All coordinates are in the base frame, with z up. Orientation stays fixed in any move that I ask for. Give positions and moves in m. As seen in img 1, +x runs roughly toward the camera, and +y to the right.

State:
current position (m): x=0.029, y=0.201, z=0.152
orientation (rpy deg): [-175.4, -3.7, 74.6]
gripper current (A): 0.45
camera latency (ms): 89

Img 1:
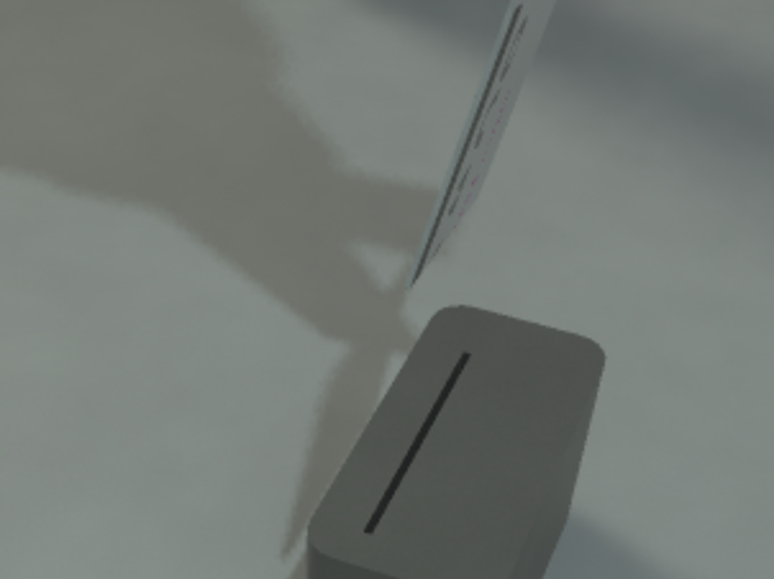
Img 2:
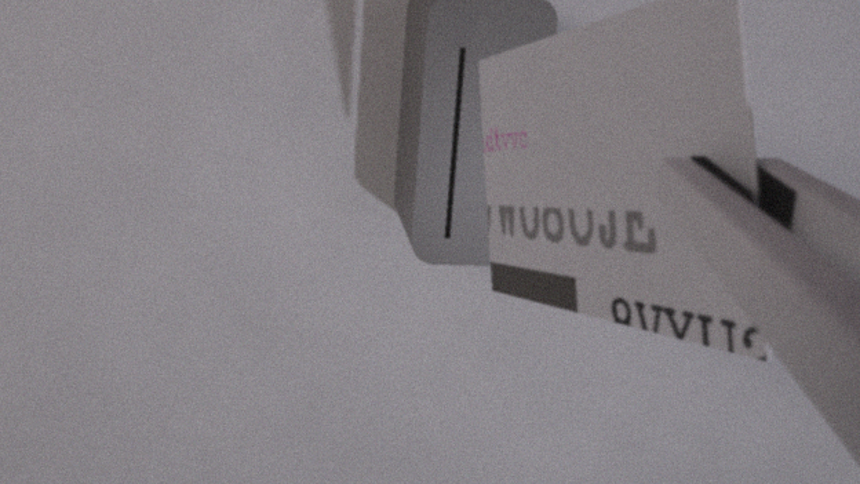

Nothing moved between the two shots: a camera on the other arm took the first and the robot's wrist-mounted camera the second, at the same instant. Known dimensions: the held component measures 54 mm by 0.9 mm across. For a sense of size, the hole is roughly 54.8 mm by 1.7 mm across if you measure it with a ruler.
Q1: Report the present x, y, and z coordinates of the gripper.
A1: x=0.029, y=0.201, z=0.152

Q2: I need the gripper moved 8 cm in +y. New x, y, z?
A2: x=0.029, y=0.281, z=0.152
